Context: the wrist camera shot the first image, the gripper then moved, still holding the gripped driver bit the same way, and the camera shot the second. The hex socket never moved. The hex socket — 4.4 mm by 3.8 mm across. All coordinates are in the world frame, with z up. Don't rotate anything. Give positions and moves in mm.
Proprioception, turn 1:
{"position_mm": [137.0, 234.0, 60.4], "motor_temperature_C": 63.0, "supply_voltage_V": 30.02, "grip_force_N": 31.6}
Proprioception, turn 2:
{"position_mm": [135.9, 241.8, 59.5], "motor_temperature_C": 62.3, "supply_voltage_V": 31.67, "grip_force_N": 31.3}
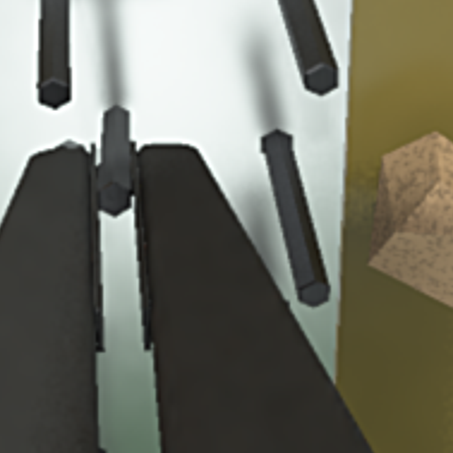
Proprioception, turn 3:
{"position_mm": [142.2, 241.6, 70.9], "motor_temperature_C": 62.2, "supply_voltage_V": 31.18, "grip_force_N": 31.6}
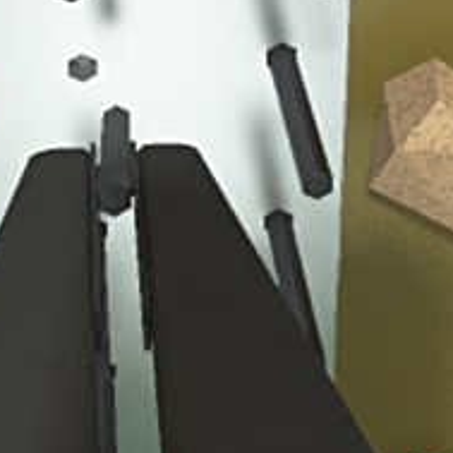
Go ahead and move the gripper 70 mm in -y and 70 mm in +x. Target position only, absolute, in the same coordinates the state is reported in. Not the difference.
[212.2, 171.6, 70.9]
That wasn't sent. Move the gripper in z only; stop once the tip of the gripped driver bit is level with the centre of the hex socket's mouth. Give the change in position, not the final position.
[0.0, 0.0, -13.3]
